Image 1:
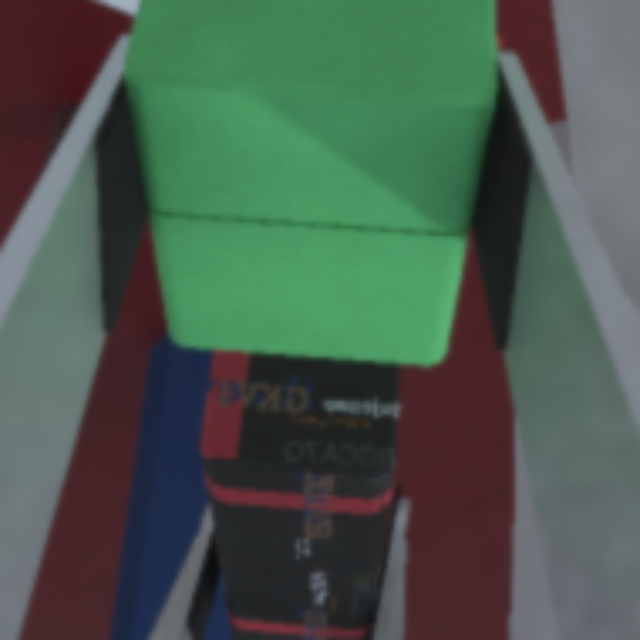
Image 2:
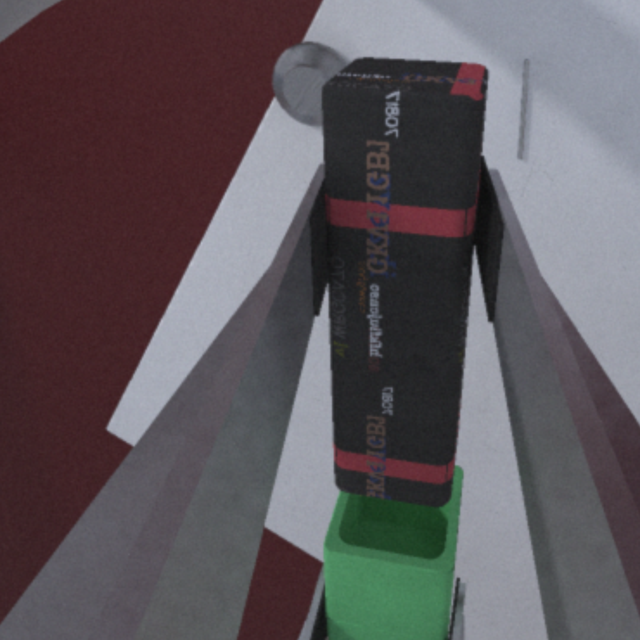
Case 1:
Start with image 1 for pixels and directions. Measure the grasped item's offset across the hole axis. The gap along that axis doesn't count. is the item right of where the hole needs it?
no
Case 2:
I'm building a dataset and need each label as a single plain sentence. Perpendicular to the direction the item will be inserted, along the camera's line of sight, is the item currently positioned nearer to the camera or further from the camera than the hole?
It is positioned nearer to the camera.
